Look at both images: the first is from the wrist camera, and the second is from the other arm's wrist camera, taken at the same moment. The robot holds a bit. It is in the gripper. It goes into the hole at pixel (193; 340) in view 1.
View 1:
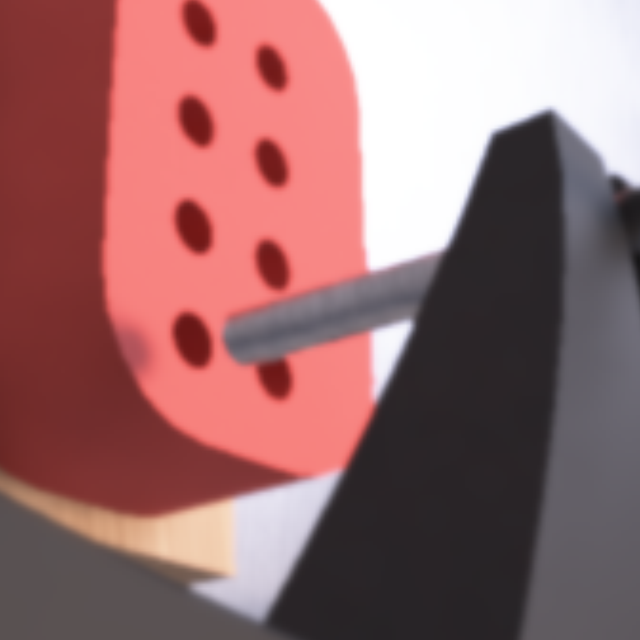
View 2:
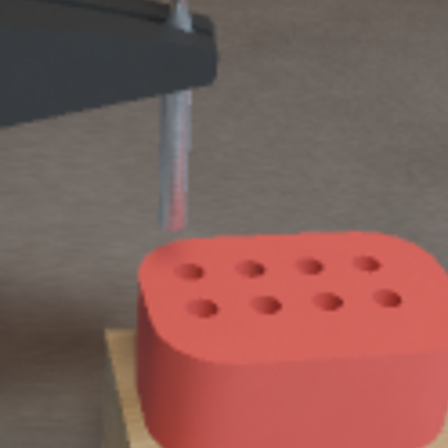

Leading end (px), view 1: (236, 340)
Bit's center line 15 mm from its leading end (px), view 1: (390, 295)
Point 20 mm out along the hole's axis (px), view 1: (383, 275)
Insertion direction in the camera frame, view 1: [-0.85, 0.33, 0.41]
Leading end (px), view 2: (171, 225)
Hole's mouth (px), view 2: (189, 271)
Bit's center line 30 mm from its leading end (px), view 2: (177, 56)
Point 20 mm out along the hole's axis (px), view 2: (196, 164)
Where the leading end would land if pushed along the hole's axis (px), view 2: (169, 263)
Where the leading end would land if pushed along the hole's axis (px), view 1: (169, 362)

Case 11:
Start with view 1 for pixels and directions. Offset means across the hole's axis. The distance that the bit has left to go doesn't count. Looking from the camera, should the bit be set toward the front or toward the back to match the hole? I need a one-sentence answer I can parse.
It should be set toward the back.

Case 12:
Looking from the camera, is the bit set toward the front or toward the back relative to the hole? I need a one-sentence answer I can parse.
It is set toward the front.

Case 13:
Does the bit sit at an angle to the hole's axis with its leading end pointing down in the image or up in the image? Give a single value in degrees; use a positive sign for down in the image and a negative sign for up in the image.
-2

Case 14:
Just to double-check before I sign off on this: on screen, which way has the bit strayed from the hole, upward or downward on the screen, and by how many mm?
Downward, 1 mm

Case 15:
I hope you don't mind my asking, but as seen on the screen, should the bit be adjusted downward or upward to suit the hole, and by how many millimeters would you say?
Upward, 1 mm
